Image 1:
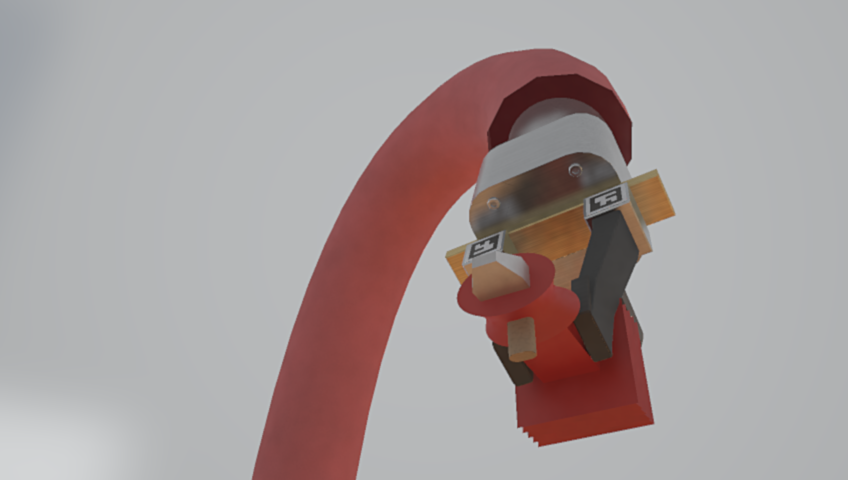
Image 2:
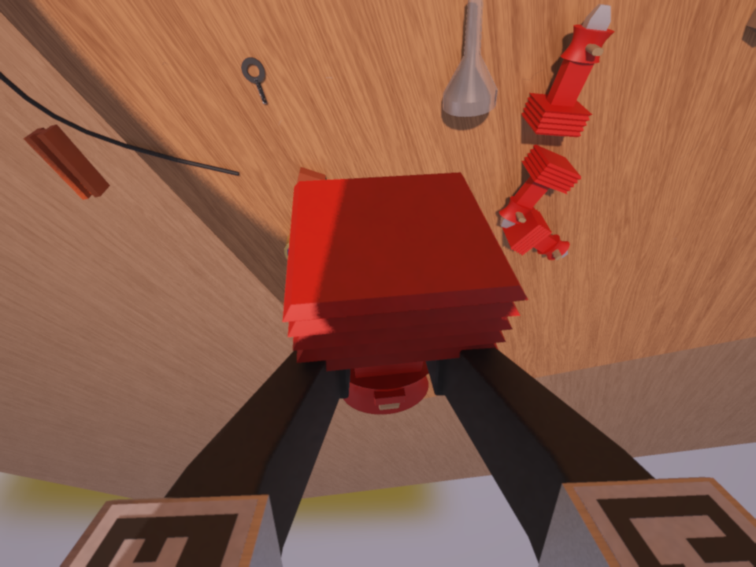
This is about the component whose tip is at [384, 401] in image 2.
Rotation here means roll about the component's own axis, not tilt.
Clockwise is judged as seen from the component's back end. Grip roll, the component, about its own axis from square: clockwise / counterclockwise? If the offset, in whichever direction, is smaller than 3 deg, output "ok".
Counterclockwise
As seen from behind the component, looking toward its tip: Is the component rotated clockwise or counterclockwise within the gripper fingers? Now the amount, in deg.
Counterclockwise, 5 deg
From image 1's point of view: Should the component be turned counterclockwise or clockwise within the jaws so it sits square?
Counterclockwise
